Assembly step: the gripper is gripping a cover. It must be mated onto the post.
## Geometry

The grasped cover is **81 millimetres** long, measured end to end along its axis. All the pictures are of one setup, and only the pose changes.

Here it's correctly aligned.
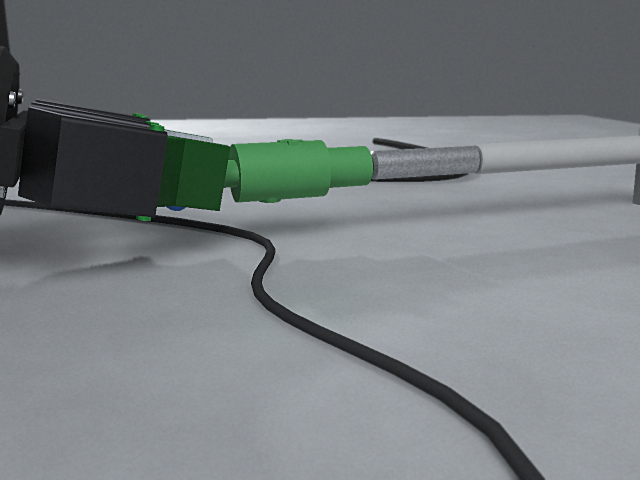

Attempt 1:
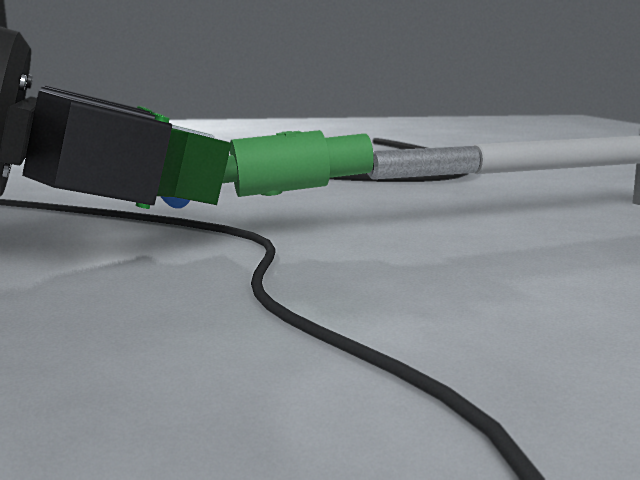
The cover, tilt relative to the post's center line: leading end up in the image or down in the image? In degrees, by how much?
3.4° up
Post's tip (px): (369, 165)

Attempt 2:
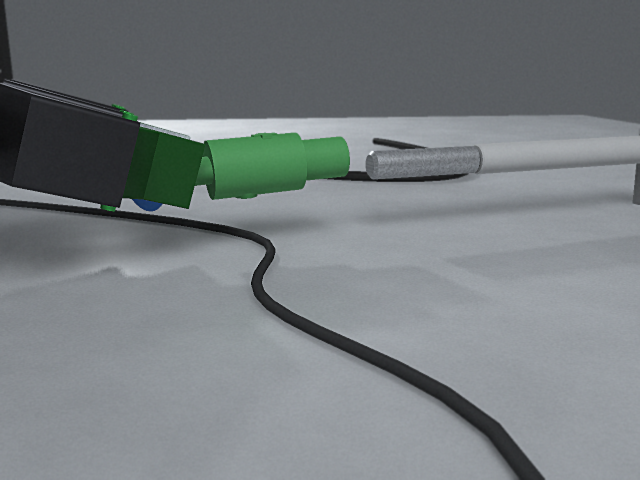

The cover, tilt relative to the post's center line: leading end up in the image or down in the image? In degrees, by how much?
2.7° up
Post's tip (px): (369, 165)

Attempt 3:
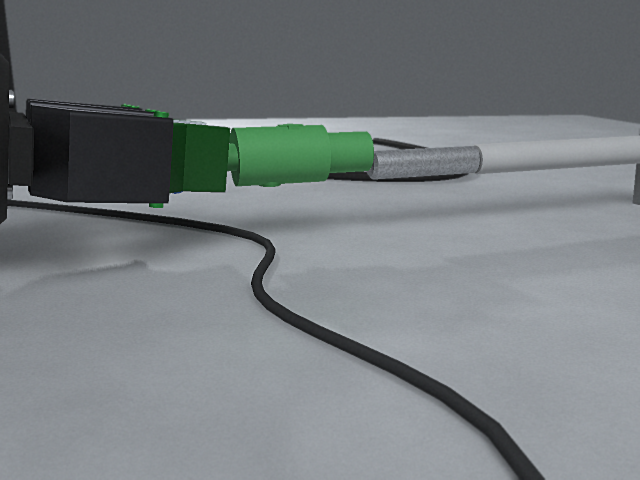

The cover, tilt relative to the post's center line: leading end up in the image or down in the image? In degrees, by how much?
0.3° down
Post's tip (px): (369, 165)

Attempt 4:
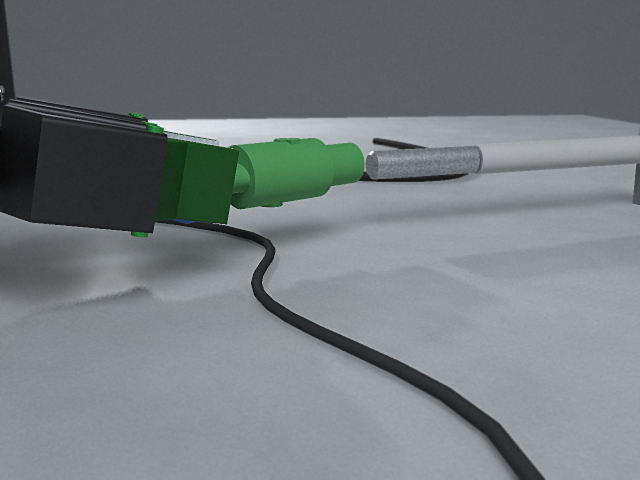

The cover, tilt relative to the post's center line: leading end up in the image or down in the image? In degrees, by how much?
3.0° up
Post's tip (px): (369, 165)

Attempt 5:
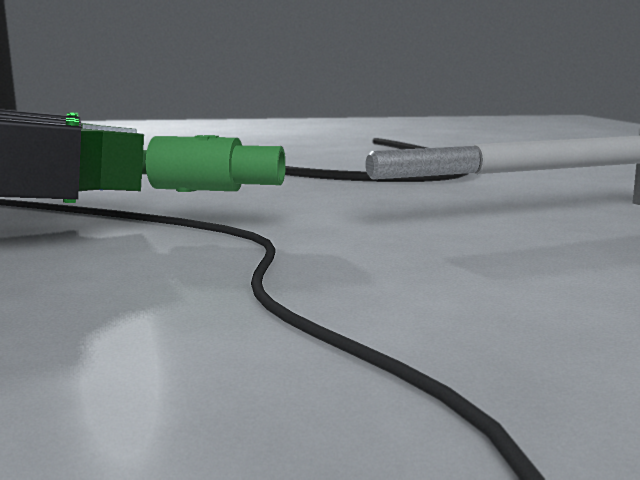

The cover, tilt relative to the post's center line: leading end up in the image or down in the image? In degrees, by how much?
4.8° down
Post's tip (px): (369, 165)

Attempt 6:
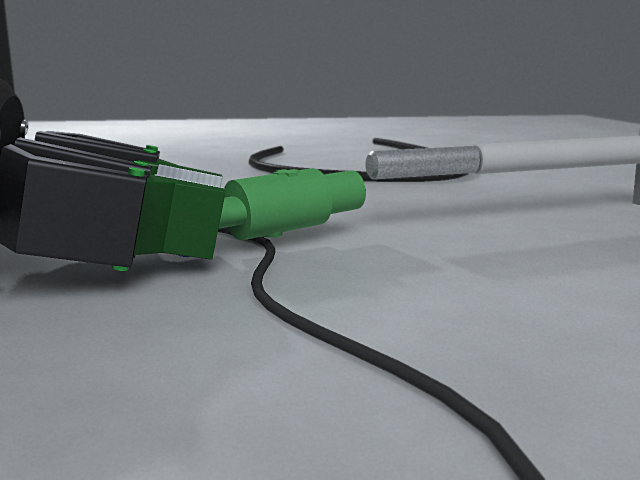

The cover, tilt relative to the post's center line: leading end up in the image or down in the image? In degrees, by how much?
4.5° up
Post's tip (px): (369, 165)
